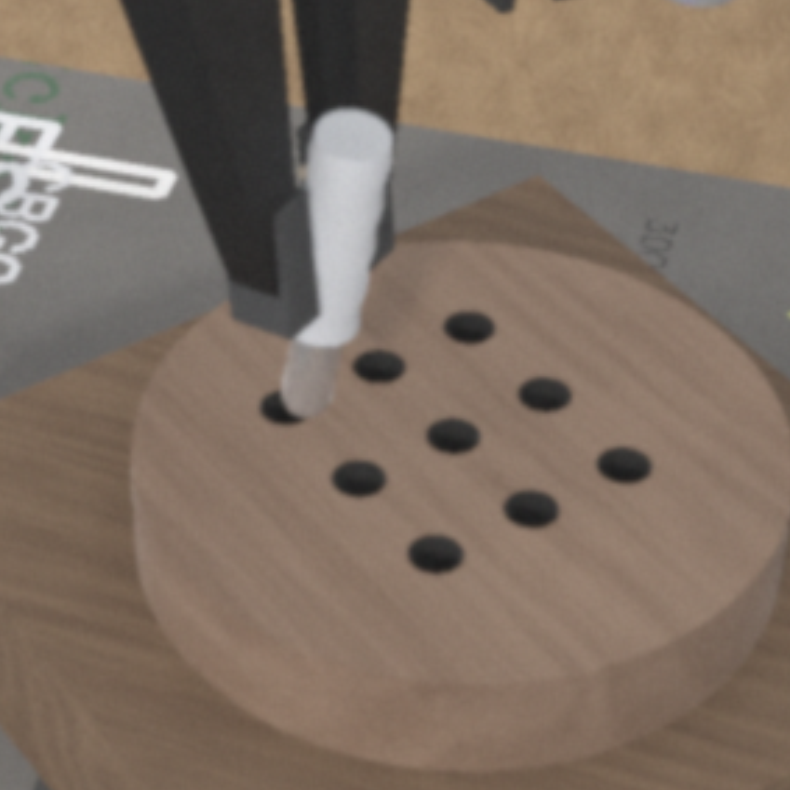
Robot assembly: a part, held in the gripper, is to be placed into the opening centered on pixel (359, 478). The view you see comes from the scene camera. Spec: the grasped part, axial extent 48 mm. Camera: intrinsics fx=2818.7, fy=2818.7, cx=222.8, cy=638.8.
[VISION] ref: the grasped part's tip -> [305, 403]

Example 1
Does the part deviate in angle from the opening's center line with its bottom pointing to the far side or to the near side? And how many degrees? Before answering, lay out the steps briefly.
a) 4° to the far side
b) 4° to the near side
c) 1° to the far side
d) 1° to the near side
Bottom at [305, 403]
30 mm back along its center line: [334, 241]
If it were straight, that would be at [306, 229]
The difference has a component of 10.3 px to the near side
At about 4.68 px/mm, that's 10.3 / 4.68 = 2.2 mm
Its back end leans asin(2.2 / 30) = 4° that way, so its bottom points to the far side
Answer: a

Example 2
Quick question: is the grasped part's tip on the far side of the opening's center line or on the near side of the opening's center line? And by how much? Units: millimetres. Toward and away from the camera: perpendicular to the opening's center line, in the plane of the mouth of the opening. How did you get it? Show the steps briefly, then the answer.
Bottom at [305, 403], opening at [359, 478]
Gap along the axis ≈ 17.3 mm
Pushed straight in, it lands at [304, 495]
Its miss has a component of 17.8 px to the near side
Scale that way ≈ 4.7 px/mm
Offset = 17.8 / 4.7 = 3.8 mm
Answer: Near side, 3.8 mm

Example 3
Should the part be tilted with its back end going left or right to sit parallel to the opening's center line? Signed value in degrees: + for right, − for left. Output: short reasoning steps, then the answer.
Bottom at [305, 403]
30 mm back along its center line: [334, 241]
If it were straight, that would be at [306, 229]
The difference has a component of 27.9 px right
At about 7.65 px/mm, that's 27.9 / 7.65 = 3.6 mm
Its back end leans asin(3.6 / 30) = 7° that way, so its bottom points left
Answer: -7

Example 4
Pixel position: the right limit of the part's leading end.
[324, 405]

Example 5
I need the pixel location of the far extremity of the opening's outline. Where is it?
[359, 459]

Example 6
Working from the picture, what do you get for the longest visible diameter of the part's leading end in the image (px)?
39 px

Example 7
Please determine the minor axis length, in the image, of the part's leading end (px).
27 px

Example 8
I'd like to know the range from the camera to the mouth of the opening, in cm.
40.7 cm

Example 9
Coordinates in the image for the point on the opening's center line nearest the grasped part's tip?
[361, 386]

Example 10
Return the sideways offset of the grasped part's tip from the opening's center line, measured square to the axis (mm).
8.7 mm
